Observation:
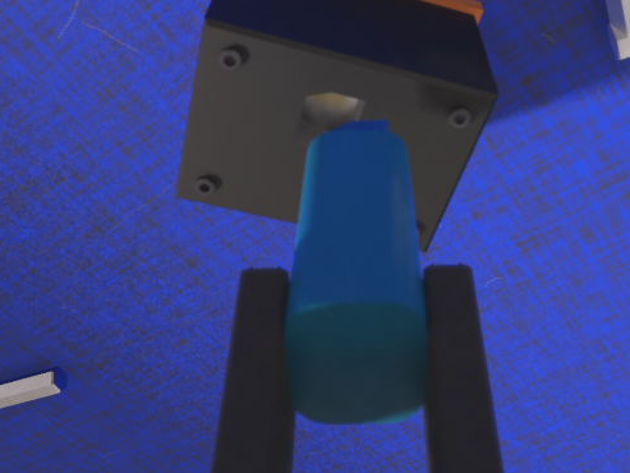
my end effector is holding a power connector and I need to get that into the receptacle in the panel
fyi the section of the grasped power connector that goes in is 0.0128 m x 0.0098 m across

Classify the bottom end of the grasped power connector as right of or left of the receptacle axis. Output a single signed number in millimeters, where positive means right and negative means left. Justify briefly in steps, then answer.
Tip at [358, 155], receptacle at [327, 125]
Gap along the axis ≈ 11.7 mm
Pushed straight in, it lands at [358, 118]
Its miss has a component of 30.1 px right
Scale that way ≈ 5.58 px/mm
Offset = 30.1 / 5.58 = 5.4 mm
Answer: 5.4
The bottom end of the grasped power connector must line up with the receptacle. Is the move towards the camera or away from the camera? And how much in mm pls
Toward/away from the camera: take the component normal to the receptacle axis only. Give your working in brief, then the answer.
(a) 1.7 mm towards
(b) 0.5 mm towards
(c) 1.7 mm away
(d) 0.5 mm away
Tip at [358, 155], receptacle at [327, 125]
Gap along the axis ≈ 11.7 mm
Pushed straight in, it lands at [358, 118]
Its miss has a component of 8.0 px towards the camera
Scale that way ≈ 4.8 px/mm
Offset = 8.0 / 4.8 = 1.7 mm
Answer: c
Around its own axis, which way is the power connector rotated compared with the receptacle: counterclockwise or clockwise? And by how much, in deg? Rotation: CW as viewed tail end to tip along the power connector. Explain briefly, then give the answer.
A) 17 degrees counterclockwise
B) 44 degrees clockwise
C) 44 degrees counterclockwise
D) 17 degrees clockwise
Across its tip, its midline runs from [328, 155] to [387, 154]
Matched to the receptacle, that would run from [329, 147] to [386, 162]
So it's rolled about 17° counterclockwise
Answer: A
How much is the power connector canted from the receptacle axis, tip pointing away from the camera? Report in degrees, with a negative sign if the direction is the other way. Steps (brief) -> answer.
If it were straight, the power connector would be seen about 34° from end-on
It's seen about 28° from end-on
Its tail end leans 34 - 28 = 6° towards the camera, so its tip points away from the camera
Answer: 6
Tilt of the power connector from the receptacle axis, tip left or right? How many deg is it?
0 degrees
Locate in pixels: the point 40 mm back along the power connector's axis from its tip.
[357, 315]
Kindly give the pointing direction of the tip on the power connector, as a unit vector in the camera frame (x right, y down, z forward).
[0.01, -0.53, 0.85]
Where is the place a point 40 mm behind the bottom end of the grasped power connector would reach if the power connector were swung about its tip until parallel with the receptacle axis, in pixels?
[358, 338]
